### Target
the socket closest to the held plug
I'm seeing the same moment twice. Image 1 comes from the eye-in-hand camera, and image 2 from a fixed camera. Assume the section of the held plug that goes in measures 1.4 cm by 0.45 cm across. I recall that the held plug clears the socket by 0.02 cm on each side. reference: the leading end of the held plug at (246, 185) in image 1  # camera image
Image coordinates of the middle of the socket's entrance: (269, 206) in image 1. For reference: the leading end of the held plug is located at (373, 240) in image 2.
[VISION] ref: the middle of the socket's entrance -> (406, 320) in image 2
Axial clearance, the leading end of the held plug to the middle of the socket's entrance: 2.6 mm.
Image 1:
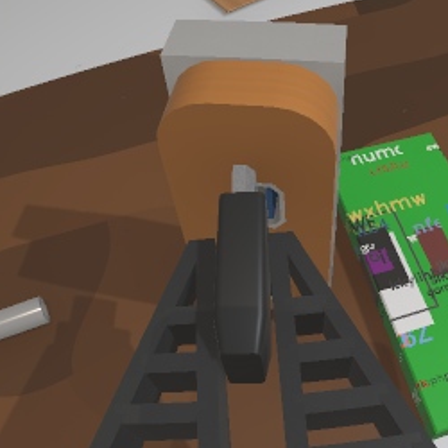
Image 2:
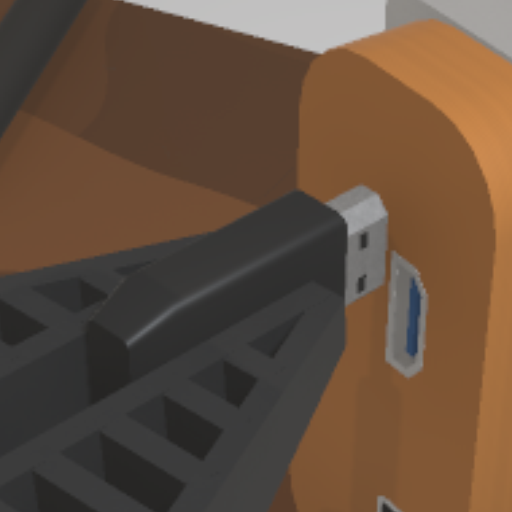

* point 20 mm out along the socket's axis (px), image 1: (256, 282)
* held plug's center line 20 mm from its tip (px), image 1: (245, 266)
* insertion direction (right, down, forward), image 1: [0.13, -0.72, 0.68]
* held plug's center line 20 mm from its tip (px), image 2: (252, 307)
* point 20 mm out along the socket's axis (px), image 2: (273, 376)
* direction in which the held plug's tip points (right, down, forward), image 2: [0.69, -0.44, 0.58]
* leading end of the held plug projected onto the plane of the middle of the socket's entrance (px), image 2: (390, 234)
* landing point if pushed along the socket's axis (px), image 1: (248, 176)
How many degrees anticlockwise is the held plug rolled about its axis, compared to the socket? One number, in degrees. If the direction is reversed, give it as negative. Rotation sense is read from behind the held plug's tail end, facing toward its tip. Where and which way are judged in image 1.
0
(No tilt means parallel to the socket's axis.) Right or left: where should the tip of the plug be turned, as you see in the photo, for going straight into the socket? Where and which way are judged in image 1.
right
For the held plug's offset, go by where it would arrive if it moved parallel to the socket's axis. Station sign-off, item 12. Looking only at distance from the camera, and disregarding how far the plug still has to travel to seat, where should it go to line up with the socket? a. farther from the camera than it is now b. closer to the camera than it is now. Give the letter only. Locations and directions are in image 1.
a
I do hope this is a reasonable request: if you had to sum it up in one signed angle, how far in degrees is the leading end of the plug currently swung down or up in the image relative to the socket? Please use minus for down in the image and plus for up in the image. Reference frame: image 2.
+6°
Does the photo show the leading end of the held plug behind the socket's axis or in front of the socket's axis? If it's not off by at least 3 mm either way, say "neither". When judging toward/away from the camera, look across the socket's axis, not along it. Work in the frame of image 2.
in front
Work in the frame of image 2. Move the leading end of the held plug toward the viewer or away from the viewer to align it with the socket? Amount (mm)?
3.9 mm away
